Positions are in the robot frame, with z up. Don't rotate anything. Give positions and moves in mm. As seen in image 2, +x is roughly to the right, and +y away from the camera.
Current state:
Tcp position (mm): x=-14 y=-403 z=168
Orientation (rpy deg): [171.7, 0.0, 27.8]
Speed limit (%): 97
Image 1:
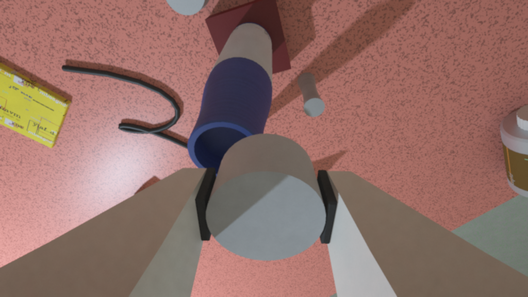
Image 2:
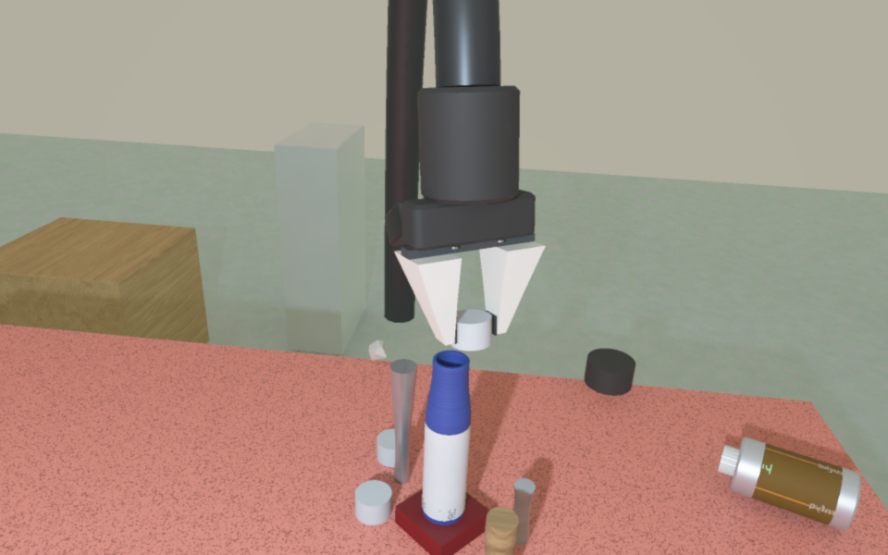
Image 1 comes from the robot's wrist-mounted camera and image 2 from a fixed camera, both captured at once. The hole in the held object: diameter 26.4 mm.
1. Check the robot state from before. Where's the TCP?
x=-14 y=-403 z=168
